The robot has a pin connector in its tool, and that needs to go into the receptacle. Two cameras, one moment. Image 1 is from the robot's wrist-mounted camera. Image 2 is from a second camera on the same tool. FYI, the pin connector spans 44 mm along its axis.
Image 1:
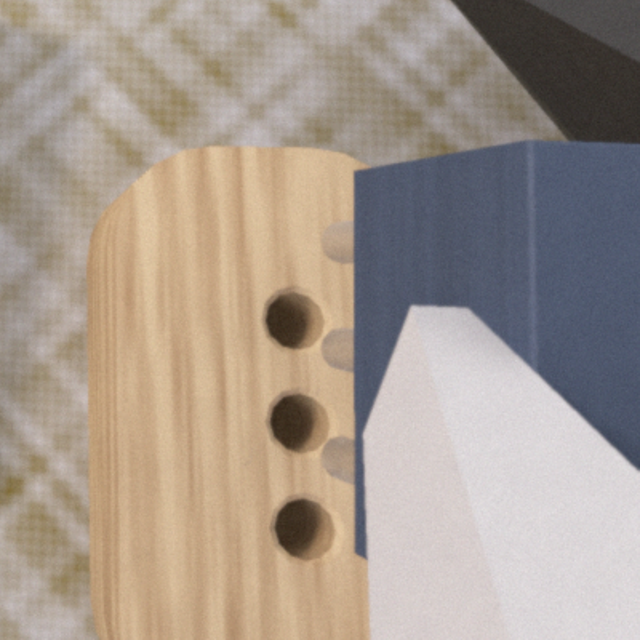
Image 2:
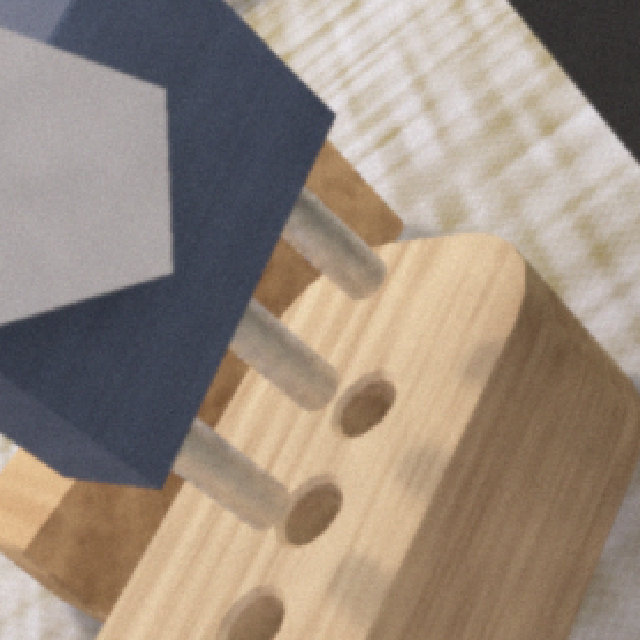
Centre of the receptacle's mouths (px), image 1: (302, 423)
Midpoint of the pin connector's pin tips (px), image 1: (341, 349)
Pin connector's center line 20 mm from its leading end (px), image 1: (440, 365)
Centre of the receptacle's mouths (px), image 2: (309, 510)
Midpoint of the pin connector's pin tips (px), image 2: (319, 389)
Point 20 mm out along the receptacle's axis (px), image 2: (167, 380)
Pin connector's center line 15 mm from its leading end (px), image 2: (215, 301)
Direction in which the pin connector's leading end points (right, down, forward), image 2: [0.61, 0.58, 0.55]
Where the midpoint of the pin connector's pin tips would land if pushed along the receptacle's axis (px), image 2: (365, 434)
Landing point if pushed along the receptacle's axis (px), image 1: (318, 351)

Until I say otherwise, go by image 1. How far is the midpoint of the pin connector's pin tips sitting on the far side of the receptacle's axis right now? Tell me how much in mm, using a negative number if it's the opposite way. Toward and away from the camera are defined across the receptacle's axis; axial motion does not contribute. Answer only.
2.6

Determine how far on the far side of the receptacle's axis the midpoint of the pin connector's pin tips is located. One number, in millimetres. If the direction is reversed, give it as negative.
2.6

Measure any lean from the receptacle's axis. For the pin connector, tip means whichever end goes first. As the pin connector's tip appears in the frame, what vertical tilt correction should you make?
Tip tilted down

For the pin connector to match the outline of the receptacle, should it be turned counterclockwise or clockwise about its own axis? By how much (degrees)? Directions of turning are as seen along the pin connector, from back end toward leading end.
0.5° counterclockwise

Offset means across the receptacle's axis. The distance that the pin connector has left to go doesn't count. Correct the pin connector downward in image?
Yes

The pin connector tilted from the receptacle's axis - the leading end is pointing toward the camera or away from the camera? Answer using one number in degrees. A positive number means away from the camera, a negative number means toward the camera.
-4.1
